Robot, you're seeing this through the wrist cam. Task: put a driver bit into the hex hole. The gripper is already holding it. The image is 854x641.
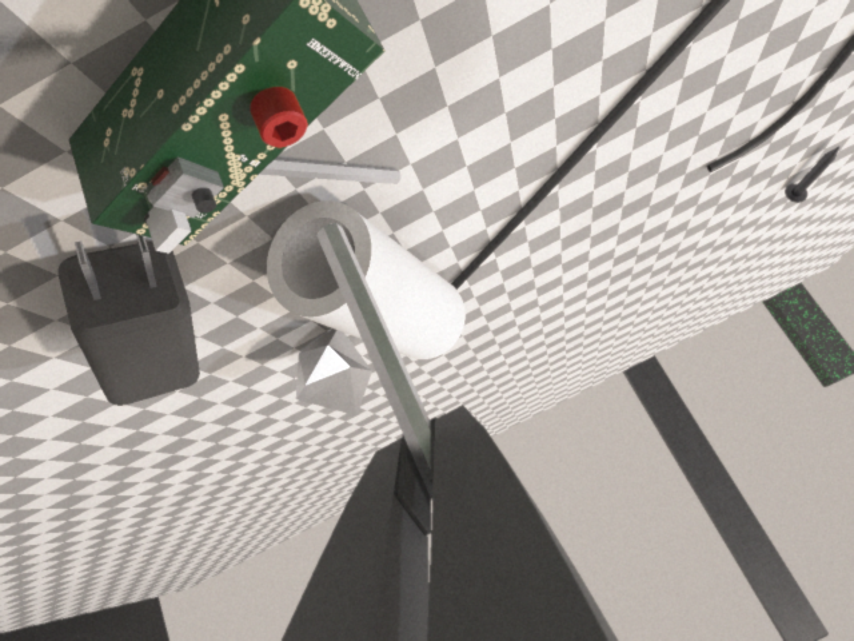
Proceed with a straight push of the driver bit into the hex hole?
Not yet. Roll the driver bit 14° anticlockwise, as seen from its back end. Then push it straight in.
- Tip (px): (329, 230)
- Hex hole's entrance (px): (285, 131)
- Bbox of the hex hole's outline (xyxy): [272, 121, 297, 141]
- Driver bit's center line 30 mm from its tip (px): (401, 392)
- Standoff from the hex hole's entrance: 2.2 cm
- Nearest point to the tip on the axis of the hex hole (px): (328, 229)
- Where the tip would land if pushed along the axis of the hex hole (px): (285, 131)
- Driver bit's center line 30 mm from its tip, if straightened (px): (401, 392)
